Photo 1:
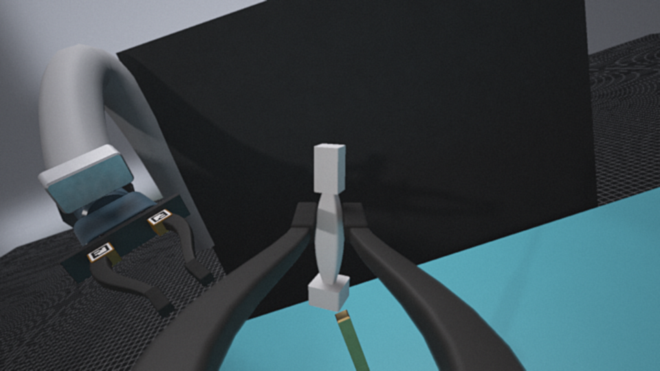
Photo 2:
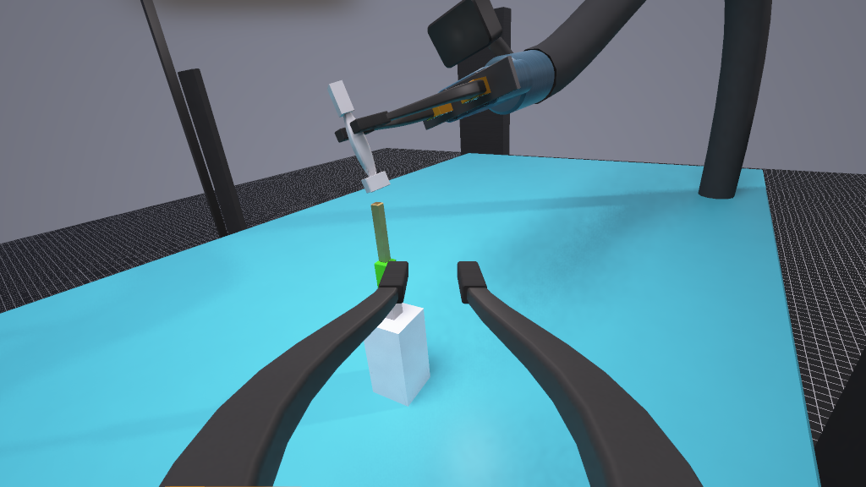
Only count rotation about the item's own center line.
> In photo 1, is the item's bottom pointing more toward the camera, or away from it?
away
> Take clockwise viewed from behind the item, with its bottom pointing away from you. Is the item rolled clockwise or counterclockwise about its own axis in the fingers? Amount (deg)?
clockwise, 22°
